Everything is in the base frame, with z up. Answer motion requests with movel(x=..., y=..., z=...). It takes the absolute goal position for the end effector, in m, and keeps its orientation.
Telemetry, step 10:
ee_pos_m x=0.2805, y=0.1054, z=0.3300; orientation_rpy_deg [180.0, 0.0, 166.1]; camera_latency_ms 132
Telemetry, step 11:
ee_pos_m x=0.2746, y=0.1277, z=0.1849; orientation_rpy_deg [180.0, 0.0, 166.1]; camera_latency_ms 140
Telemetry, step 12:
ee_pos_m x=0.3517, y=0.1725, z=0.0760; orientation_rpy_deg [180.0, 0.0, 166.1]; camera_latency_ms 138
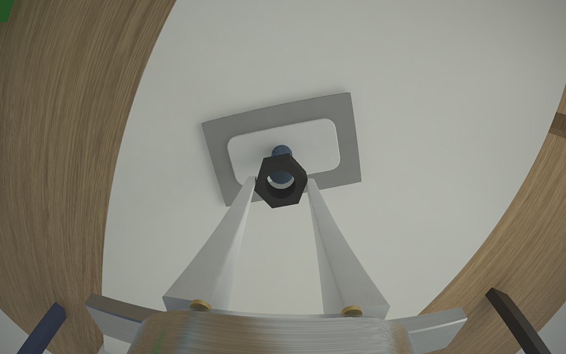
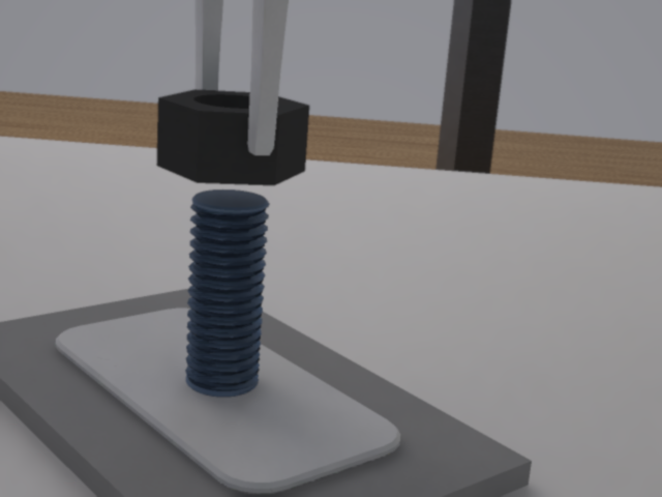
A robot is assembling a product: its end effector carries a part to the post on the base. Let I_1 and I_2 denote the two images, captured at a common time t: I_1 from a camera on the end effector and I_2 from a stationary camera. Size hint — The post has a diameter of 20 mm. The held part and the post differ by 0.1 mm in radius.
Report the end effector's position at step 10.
x=0.2805, y=0.1054, z=0.3300

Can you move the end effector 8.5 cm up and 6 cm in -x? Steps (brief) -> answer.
Now at x=0.3517, y=0.1725, z=0.0760
Move by x=-0.0600, y=0.0000, z=0.0850
x: 0.3517 - 0.0600 = 0.2917
y: 0.1725 + 0.0000 = 0.1725
z: 0.0760 + 0.0850 = 0.1610
Final answer: movel(x=0.2917, y=0.1725, z=0.1610)
